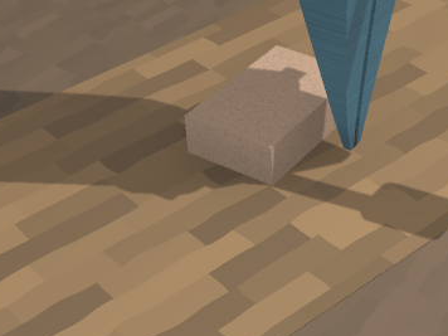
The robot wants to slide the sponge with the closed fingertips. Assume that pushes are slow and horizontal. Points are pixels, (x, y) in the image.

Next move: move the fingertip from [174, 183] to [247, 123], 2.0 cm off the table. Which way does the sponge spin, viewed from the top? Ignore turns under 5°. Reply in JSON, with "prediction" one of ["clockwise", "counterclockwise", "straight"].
{"prediction": "straight"}
